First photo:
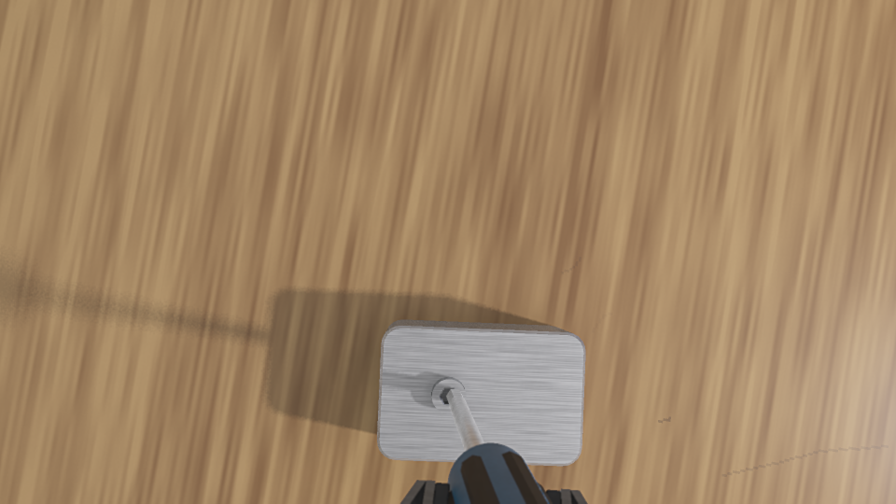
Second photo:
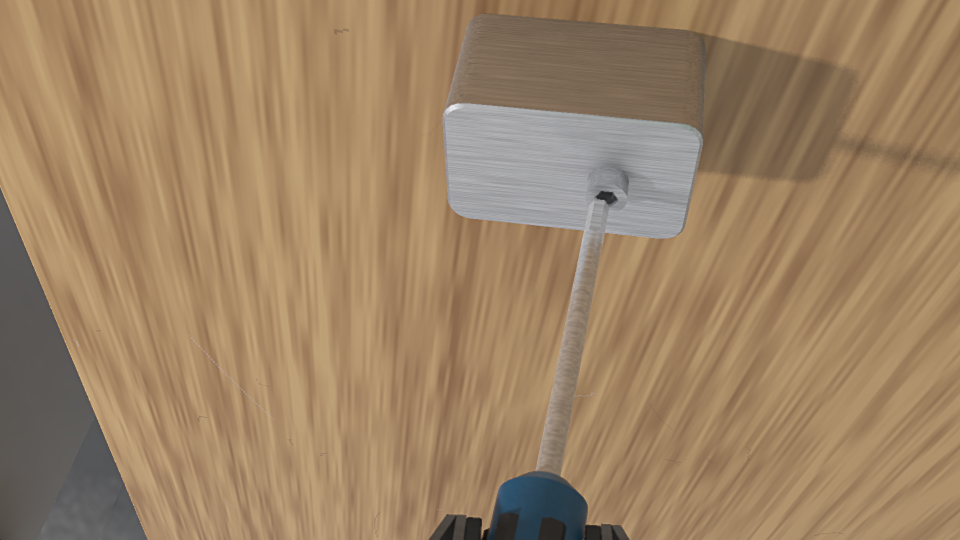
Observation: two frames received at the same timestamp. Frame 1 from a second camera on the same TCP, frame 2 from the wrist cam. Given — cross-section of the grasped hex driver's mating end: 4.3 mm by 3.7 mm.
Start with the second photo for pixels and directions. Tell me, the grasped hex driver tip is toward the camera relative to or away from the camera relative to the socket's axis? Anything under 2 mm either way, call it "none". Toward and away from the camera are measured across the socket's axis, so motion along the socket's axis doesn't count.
none
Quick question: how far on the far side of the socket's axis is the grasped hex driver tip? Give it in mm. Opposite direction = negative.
0
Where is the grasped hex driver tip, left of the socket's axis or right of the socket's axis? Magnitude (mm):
left, 1 mm
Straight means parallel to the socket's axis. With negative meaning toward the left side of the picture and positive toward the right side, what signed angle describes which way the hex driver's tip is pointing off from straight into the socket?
+2.8°
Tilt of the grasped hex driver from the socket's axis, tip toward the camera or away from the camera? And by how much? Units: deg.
away, 4.5°
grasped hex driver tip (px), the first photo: [454, 396]
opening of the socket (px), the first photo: [449, 396]
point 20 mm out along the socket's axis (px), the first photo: [451, 408]
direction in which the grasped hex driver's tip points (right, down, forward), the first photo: [-0.08, -0.06, 1.00]
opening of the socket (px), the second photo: [606, 198]
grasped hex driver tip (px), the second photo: [599, 205]
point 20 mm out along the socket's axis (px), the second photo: [598, 270]
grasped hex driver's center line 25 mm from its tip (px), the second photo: [583, 289]
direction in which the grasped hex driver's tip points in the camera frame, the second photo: [0.21, -0.71, 0.67]
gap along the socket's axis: 2 mm
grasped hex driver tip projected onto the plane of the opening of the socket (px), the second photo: [600, 199]
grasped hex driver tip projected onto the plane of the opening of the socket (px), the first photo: [454, 395]
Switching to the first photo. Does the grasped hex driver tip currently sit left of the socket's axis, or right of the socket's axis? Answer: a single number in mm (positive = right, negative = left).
1
